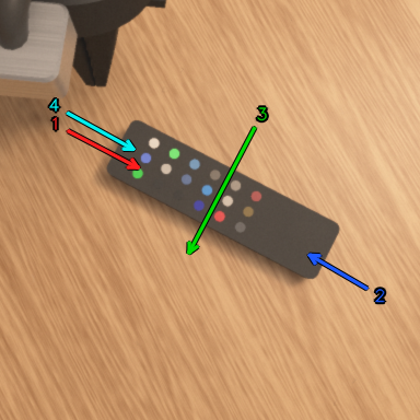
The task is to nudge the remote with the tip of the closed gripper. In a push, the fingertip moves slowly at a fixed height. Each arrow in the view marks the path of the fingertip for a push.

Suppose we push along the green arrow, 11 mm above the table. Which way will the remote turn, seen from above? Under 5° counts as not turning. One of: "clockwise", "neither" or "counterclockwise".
counterclockwise
